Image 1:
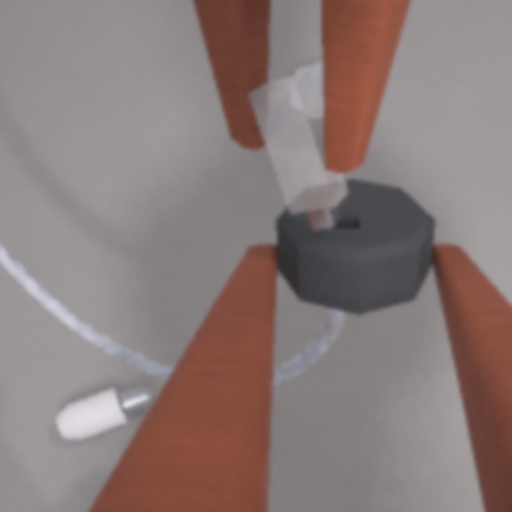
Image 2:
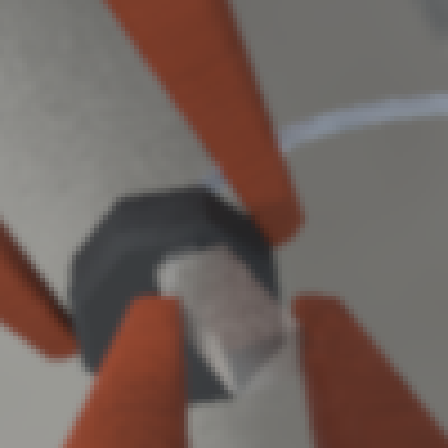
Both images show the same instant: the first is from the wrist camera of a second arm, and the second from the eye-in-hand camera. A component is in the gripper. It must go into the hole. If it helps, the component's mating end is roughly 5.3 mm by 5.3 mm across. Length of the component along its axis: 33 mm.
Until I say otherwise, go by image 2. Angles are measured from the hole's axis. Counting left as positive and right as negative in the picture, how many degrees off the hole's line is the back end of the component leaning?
-20°

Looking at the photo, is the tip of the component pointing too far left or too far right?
It's pointing too far left.

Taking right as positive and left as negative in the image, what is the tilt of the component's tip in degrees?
-20°

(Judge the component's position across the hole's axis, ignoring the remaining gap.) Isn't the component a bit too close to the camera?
Yes

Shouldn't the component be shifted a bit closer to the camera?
No
